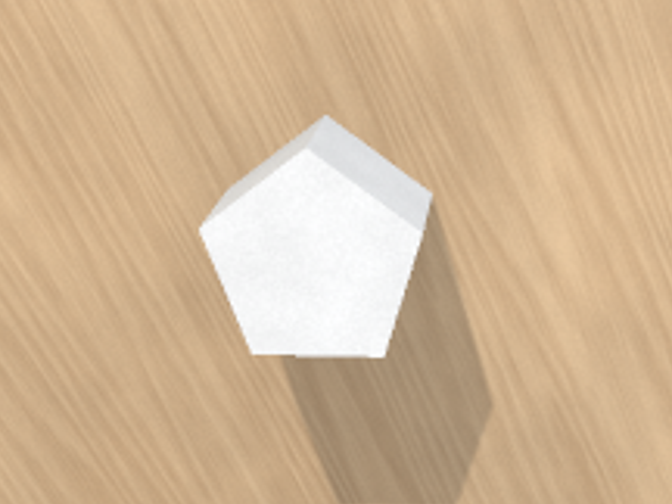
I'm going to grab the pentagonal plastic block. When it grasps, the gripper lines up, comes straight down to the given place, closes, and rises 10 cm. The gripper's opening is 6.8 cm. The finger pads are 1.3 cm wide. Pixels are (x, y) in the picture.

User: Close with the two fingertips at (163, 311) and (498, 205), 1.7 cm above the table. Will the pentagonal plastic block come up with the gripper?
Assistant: Yes.
